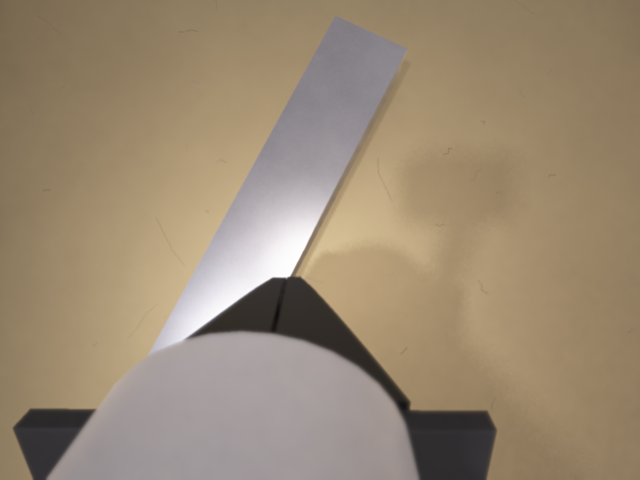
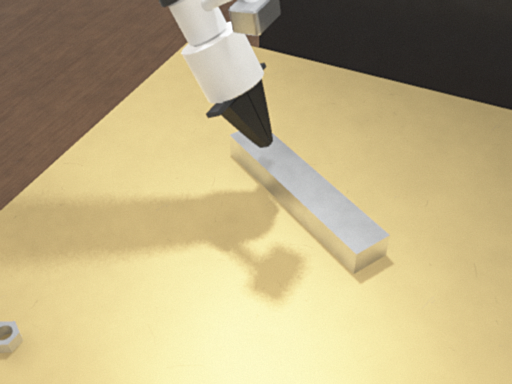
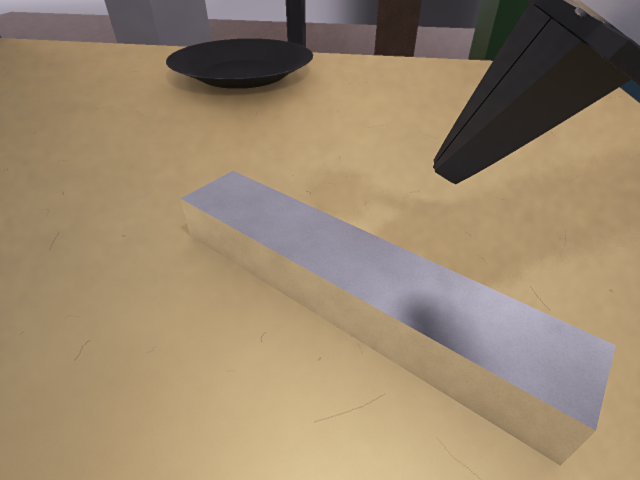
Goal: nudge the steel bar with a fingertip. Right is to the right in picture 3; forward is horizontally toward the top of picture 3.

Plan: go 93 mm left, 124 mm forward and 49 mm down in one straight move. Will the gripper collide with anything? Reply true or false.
false
